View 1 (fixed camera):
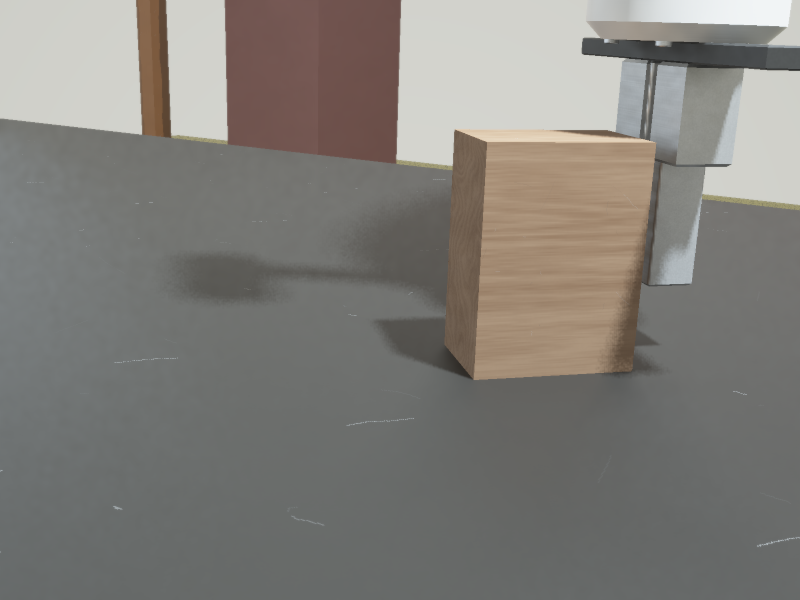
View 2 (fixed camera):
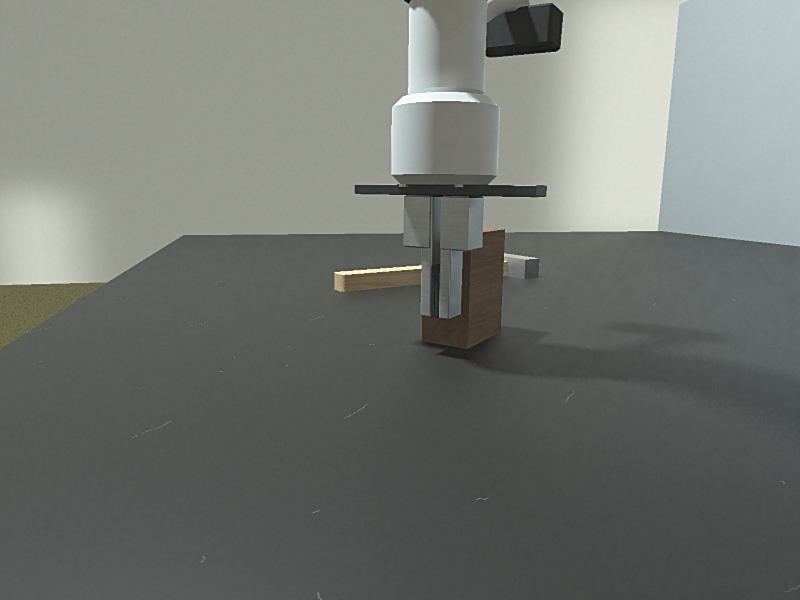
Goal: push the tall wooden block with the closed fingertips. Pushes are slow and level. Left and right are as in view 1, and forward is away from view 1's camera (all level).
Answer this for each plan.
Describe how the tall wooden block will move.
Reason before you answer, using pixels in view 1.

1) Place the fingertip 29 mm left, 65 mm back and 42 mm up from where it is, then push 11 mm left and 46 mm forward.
Center of mass: (543, 250)
Path: (628, 180) to (555, 154)
The push is 65 mm up, and the edge of the base is 16 mm past the center of mass.
Tipping takes table friction over about 0.2, and most tables have more.
Answer: It starts to tip over.
